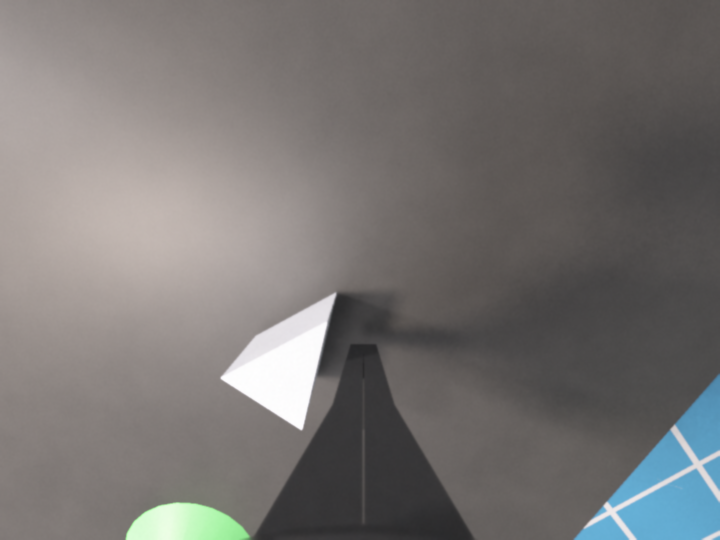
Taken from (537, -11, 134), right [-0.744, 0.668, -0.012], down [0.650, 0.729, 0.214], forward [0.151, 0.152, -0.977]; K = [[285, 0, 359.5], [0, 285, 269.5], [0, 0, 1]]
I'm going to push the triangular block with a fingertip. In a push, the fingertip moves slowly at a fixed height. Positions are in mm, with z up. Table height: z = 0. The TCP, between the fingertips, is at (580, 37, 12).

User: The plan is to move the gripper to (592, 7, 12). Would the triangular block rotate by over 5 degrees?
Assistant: Yes.
